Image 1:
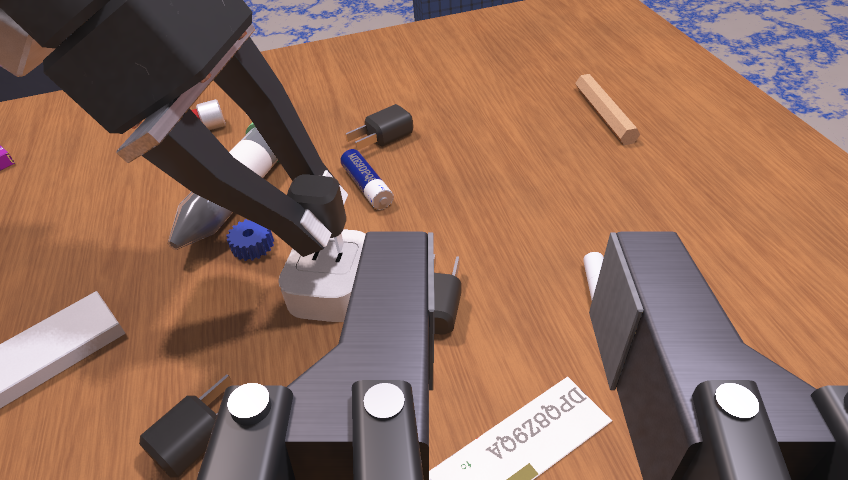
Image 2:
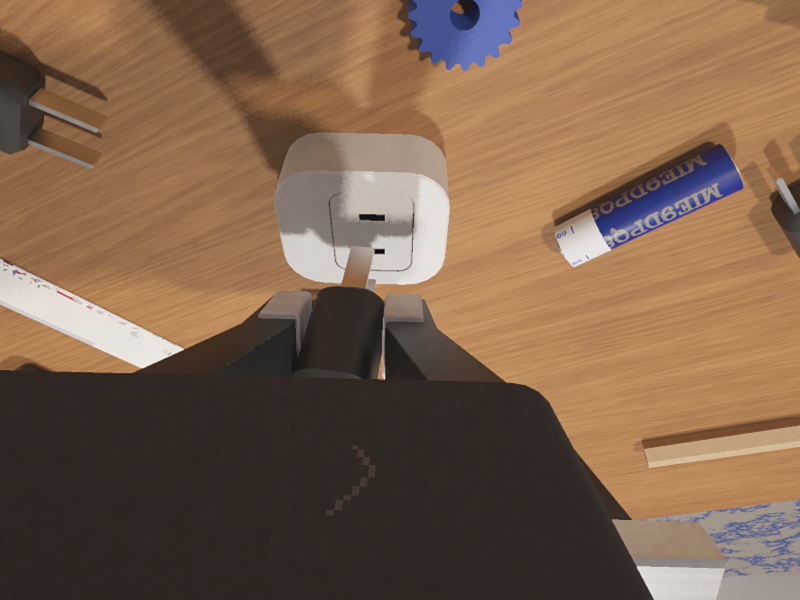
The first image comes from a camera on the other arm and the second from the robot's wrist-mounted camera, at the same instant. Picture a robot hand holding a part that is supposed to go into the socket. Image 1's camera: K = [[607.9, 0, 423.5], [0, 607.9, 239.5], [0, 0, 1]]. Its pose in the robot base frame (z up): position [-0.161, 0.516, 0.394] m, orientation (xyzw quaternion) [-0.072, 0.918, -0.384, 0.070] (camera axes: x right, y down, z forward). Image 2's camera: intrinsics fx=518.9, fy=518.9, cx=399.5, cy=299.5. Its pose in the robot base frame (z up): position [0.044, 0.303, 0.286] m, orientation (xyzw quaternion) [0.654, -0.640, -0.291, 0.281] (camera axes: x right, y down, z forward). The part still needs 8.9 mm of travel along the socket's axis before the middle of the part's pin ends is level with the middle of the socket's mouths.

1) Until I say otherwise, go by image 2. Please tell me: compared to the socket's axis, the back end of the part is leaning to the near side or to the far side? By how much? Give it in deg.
Far side, 3°

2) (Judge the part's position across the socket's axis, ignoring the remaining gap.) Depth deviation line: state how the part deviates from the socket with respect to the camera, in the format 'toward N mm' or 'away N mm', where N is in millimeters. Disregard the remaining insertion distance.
away 3.3 mm

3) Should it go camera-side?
Yes.

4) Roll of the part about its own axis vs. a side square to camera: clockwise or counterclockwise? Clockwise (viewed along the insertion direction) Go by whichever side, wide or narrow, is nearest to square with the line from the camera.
Counterclockwise

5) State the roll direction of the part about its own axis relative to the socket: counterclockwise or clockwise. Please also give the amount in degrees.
0°

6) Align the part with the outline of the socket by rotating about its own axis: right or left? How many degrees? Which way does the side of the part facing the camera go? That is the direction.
0°

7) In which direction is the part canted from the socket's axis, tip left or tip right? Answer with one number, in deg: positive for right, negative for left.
6

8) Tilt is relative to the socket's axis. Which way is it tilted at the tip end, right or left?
right

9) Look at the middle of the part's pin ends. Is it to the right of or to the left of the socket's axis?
Left

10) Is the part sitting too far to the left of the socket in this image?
Yes

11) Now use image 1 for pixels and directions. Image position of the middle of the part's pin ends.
(328, 247)

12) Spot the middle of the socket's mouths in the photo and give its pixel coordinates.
(327, 256)

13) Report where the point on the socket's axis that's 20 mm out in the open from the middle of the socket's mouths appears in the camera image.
(319, 228)

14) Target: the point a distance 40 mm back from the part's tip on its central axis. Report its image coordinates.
(314, 192)

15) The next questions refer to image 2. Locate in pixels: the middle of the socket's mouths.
(372, 234)

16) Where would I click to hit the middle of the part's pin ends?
(364, 264)

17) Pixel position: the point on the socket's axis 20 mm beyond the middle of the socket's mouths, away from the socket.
(368, 285)

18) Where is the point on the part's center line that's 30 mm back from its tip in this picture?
(343, 352)

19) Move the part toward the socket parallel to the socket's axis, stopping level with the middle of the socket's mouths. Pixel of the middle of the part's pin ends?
(366, 242)

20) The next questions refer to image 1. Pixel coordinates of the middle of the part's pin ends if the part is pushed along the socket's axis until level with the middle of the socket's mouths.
(332, 259)

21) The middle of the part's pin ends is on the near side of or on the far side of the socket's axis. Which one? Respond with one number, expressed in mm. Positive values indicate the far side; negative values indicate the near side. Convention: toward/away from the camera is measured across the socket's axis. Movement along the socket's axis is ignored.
-3.1

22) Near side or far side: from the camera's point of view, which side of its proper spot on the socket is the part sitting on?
Near side
